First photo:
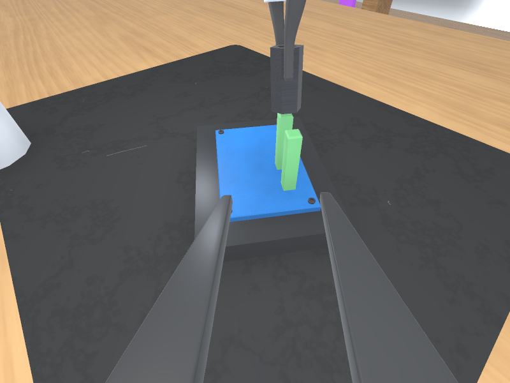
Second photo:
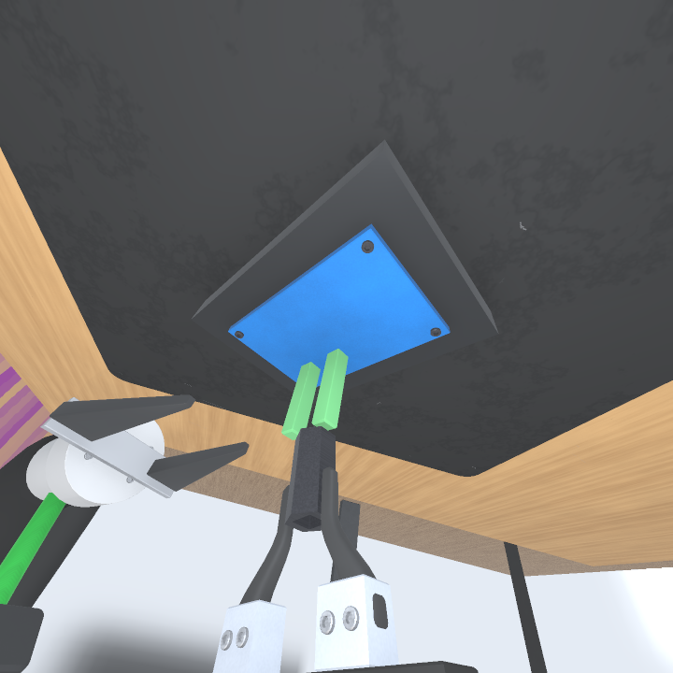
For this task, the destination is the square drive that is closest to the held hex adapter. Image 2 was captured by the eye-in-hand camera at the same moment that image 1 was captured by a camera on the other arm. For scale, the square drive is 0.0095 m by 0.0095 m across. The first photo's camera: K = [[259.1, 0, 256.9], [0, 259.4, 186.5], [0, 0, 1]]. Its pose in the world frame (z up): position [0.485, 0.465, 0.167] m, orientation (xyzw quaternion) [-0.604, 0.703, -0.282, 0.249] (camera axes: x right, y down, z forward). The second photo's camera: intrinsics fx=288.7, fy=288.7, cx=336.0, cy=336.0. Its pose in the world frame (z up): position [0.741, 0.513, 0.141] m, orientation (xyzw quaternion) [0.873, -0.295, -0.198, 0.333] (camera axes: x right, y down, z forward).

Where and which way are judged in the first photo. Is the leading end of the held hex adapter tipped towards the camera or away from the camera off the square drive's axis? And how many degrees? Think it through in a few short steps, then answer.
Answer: If it were straight, the held hex adapter would be seen about 61° from end-on
It's seen about 72° from end-on
Its rear end leans 72 - 61 = 11° away from the camera, so its leading end points towards the camera
Answer: Towards, 11°

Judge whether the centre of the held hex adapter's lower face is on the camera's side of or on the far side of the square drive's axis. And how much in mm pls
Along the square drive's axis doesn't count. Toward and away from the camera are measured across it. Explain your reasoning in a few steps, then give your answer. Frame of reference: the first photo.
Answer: The first photo: leading end at (286, 109), square drive at (285, 113)
The second photo: leading end at (315, 437), square drive at (323, 426)
Let g be the gap along the axis, d the offset away from the first photo's camera, and s the offset to the right in the first photo
s ≈ 0.2 mm
In the first photo it looks 2.6 mm out along the axis: 0.87 g + 0.5 d = 2.6
In the second photo it looks -3.2 mm across the axis (right is positive): 0.84 d + 0.54 s = -3.2
Solving: g = 5.3 mm, d = -3.9 mm
Answer: Camera's side, 3.9 mm
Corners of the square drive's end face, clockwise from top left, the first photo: (278, 111), (289, 110), (292, 116), (281, 117)
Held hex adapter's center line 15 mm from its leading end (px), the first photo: (286, 86)
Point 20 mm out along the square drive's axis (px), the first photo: (287, 85)
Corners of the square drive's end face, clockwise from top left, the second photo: (312, 424), (324, 421), (335, 428), (323, 432)
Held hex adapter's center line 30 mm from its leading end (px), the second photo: (310, 502)
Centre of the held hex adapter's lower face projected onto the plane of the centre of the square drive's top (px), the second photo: (317, 427)
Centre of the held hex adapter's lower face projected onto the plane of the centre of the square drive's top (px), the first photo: (285, 116)

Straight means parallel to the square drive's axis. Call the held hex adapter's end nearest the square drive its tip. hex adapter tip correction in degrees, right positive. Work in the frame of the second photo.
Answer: 7
